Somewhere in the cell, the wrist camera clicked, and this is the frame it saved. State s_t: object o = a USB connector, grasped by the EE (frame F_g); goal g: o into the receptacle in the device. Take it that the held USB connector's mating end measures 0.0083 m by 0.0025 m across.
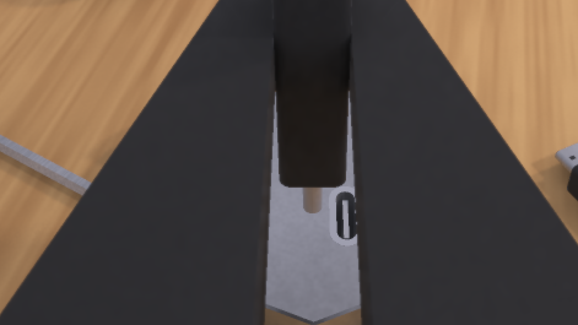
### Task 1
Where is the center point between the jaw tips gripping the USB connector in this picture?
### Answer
[312, 0]
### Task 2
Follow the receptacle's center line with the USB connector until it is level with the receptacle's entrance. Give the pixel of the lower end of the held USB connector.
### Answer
[312, 237]
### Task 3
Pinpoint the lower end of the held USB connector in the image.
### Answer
[312, 189]
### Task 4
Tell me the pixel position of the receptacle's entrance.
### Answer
[345, 215]
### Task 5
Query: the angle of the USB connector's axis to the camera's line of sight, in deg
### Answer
40.6
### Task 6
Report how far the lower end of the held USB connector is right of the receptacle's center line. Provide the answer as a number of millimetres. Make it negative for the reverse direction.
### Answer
-5
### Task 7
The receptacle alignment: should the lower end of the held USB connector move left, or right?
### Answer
right
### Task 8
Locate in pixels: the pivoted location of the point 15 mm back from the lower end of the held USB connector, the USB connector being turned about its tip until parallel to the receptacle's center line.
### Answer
[312, 106]
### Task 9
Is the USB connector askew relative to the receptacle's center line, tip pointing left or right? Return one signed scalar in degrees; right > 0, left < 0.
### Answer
0.0
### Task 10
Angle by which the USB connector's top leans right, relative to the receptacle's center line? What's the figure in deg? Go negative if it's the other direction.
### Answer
0.0
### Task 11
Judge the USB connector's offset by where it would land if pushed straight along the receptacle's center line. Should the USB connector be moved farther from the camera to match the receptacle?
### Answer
Yes
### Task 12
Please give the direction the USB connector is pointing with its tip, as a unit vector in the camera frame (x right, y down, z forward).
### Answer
[0.01, 0.81, 0.59]
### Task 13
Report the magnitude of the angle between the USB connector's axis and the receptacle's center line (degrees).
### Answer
0.0
